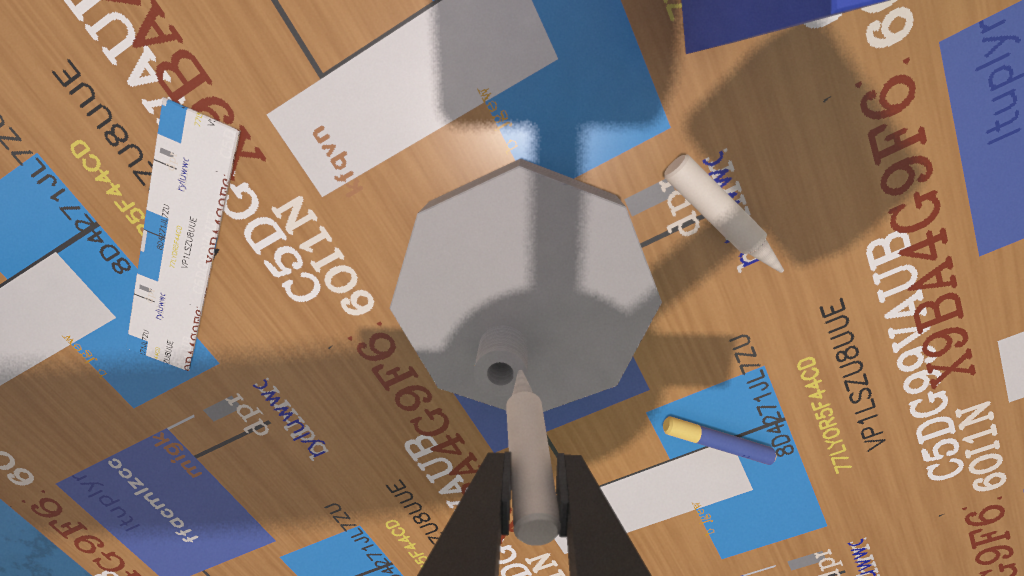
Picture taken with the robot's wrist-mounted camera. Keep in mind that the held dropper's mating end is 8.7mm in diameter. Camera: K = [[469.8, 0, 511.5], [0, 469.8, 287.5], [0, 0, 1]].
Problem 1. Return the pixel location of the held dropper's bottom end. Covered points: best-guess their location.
(520, 371)
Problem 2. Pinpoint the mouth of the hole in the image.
(500, 373)
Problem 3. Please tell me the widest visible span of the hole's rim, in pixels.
27
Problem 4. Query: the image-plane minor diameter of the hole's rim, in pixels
23
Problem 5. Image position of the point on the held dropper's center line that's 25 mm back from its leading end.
(525, 421)
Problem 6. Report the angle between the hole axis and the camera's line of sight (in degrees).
33
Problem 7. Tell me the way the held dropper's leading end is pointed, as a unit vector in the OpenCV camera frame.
[-0.05, -0.45, 0.89]
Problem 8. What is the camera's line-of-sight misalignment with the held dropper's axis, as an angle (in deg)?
37
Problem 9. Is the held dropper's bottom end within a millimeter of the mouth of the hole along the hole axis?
yes
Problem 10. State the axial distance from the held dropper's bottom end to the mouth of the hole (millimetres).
0.3
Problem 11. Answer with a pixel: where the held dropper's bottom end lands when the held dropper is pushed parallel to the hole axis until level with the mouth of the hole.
(520, 371)
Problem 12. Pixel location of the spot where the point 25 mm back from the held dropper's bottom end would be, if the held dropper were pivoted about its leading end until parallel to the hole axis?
(518, 416)
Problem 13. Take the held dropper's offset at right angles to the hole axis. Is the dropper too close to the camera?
Yes.
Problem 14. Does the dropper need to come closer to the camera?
No.
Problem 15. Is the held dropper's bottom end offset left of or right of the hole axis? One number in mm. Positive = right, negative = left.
7.0
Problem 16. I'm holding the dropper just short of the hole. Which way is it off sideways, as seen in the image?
Right.
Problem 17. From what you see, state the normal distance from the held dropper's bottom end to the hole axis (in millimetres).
7.2
